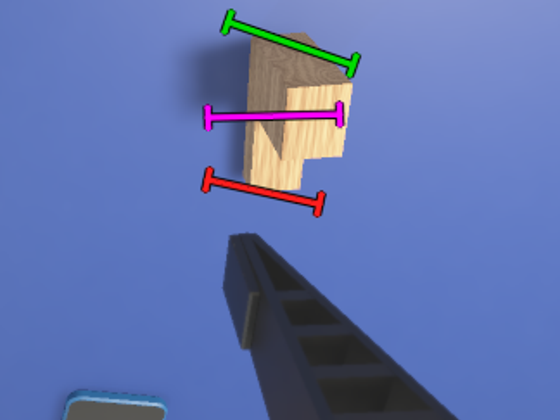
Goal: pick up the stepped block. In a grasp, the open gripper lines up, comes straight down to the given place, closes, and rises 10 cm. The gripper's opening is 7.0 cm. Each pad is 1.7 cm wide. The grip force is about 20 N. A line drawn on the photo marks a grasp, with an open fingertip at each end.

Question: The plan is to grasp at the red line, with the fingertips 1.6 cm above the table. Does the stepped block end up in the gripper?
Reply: No.
